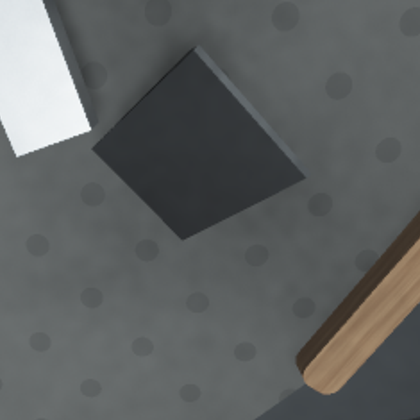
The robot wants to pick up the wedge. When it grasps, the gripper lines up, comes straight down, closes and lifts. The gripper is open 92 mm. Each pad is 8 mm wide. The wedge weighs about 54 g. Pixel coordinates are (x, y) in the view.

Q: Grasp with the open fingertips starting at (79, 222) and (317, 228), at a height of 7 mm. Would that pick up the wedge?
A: No
